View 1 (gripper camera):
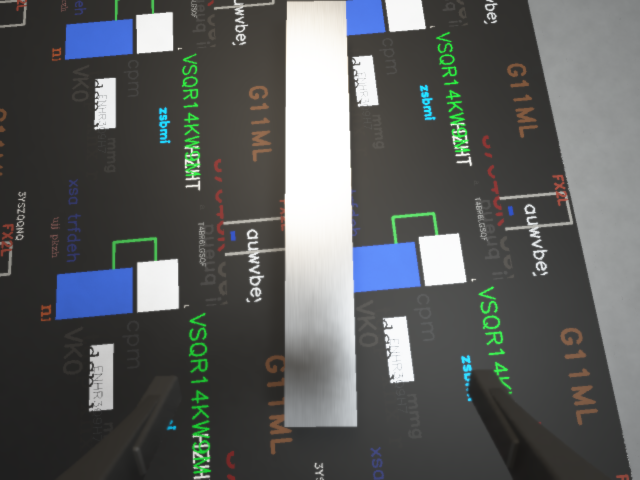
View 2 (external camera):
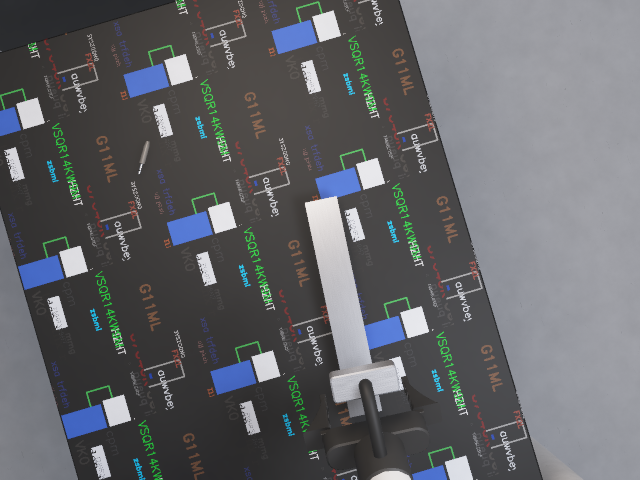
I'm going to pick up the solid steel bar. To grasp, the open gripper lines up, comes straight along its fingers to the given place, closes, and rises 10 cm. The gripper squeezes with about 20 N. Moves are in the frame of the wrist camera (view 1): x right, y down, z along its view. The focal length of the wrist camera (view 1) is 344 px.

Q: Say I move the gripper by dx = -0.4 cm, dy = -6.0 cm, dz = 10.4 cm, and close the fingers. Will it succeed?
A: No.
